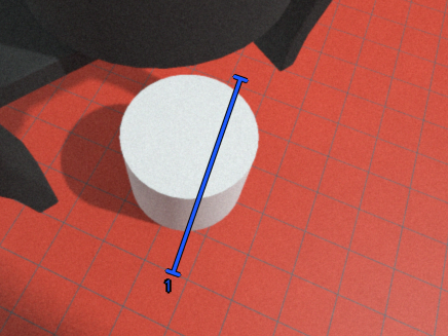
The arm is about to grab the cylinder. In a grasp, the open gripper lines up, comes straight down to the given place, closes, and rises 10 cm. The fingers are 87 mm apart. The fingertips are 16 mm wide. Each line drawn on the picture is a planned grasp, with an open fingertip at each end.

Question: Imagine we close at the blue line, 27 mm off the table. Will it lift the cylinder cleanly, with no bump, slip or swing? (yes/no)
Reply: yes
